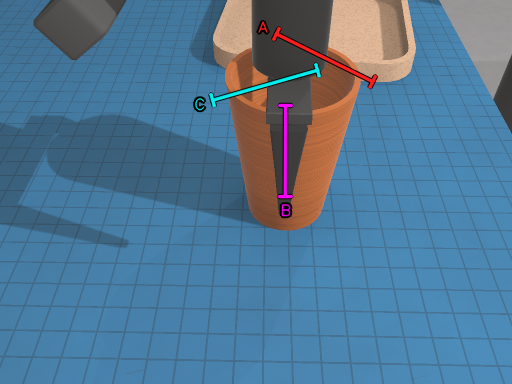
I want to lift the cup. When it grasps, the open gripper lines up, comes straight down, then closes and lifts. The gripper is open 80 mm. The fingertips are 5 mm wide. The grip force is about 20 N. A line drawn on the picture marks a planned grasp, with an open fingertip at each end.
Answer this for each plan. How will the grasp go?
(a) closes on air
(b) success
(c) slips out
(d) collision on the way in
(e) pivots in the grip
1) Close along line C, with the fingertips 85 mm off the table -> c
